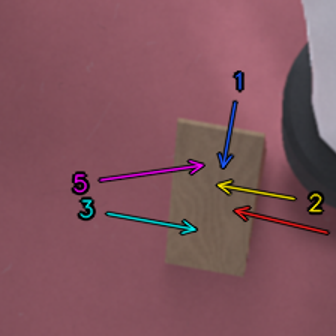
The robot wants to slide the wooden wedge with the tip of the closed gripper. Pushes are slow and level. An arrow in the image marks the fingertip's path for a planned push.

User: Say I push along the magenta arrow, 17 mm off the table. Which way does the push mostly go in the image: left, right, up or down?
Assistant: right

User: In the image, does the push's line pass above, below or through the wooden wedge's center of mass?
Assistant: Above it

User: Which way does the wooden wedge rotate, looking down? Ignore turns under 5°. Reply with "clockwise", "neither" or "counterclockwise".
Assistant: clockwise
